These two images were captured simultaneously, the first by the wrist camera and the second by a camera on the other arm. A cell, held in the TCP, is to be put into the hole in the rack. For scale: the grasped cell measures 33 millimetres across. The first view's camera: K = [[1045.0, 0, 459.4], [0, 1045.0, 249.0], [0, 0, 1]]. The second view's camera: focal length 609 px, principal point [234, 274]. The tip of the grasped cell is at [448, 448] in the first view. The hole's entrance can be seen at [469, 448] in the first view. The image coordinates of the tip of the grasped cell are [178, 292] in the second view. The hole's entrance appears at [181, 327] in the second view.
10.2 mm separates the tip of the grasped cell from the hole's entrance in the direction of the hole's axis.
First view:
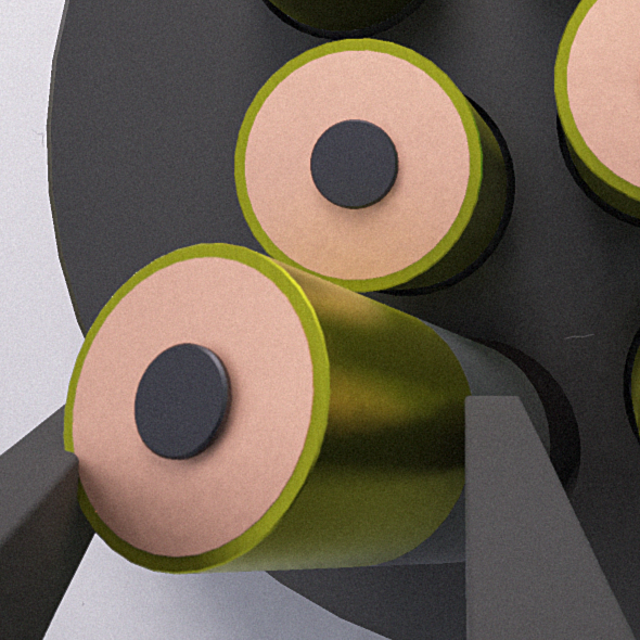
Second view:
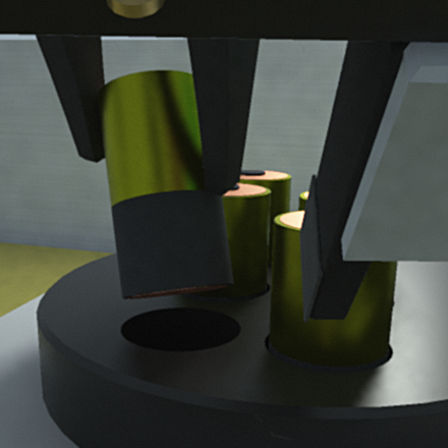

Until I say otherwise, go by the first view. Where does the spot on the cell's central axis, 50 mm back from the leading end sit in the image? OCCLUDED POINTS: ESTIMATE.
[251, 413]

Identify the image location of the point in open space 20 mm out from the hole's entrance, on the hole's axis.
[451, 471]

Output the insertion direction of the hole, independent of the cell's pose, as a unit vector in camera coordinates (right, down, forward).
[0.14, 0.02, 0.99]

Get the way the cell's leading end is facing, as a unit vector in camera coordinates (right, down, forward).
[0.42, 0.24, 0.87]

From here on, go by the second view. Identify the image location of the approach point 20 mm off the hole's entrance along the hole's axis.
[181, 262]

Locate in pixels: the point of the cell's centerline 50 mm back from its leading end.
[157, 127]

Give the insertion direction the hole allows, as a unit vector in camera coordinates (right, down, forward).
[-0.02, 0.96, 0.28]

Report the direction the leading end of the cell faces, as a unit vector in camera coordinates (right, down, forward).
[0.13, 0.99, -0.06]

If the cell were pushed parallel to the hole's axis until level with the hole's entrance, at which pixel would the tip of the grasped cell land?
[178, 324]

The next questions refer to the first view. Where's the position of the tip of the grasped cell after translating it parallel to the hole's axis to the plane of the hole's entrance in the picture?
[457, 438]

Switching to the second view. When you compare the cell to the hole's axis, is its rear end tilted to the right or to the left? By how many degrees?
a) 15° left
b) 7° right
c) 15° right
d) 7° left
d

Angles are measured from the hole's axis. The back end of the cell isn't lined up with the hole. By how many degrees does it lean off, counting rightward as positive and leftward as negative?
-7°

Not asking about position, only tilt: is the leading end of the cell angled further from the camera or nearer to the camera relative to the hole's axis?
nearer

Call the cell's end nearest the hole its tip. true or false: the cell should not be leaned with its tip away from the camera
false

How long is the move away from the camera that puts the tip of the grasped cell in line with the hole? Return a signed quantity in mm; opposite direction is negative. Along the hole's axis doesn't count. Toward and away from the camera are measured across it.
-2.4

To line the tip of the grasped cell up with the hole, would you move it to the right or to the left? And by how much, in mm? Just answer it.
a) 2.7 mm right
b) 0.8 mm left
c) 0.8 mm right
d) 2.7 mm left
c

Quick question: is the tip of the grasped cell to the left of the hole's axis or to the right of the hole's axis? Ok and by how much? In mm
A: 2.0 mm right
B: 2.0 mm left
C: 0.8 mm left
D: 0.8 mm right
C
